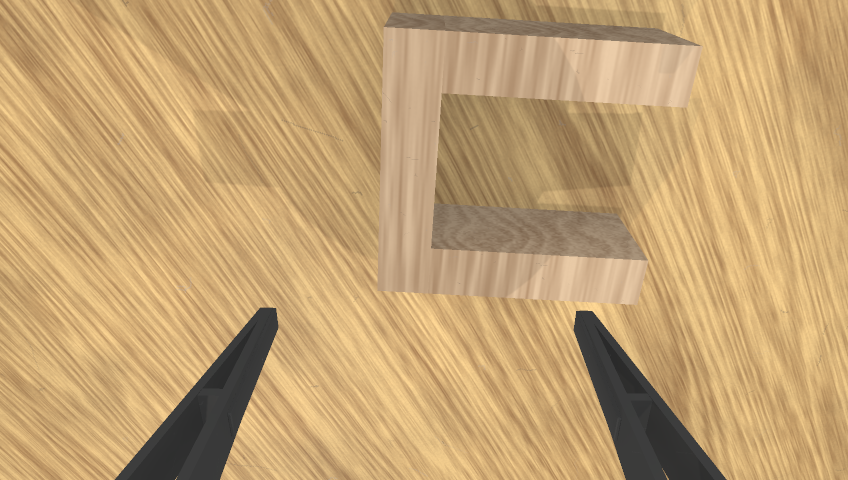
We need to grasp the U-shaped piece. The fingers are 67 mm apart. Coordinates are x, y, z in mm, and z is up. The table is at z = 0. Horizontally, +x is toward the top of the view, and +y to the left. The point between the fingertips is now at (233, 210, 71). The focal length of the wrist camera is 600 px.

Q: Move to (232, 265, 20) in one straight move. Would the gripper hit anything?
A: Yes.

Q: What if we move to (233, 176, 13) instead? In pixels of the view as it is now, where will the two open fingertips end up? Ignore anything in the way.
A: (429, 213) and (645, 215)

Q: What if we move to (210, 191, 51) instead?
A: (374, 347) and (620, 349)
